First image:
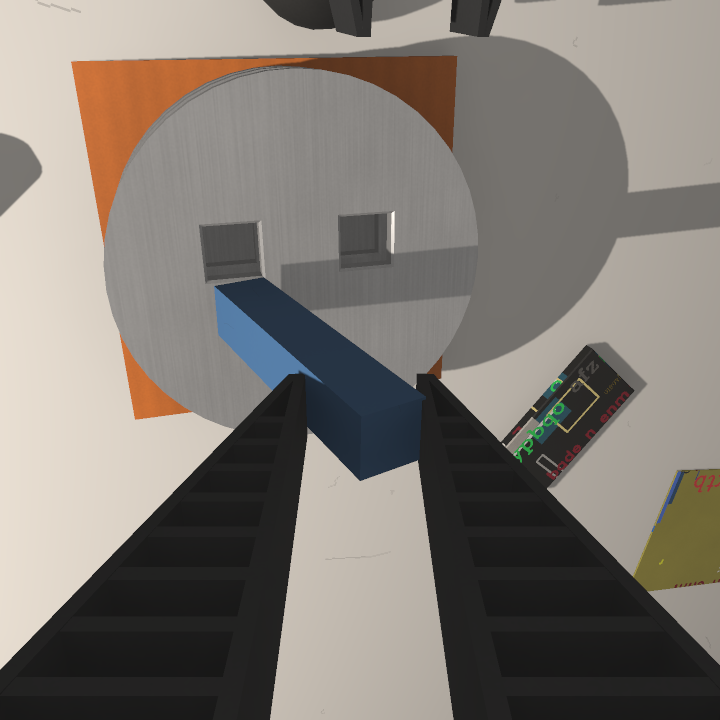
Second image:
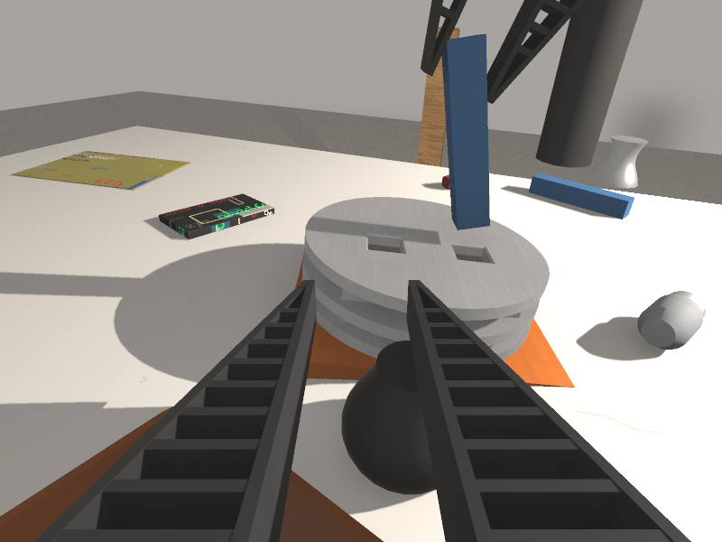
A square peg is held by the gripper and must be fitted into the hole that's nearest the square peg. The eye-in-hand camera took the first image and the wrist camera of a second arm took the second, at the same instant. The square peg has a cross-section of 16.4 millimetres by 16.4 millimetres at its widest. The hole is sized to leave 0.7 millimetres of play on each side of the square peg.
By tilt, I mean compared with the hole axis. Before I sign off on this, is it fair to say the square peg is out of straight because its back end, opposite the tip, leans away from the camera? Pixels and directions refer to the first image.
Yes
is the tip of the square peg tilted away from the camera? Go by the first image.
no
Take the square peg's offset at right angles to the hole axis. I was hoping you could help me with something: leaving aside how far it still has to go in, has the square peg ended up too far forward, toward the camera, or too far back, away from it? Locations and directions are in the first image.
back
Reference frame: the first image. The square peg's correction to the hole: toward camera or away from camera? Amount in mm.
Toward camera, 14.1 mm.
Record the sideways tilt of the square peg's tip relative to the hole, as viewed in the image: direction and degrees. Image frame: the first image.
Left, 15.2°
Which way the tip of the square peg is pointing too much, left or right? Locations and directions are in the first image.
It points too much to the left.
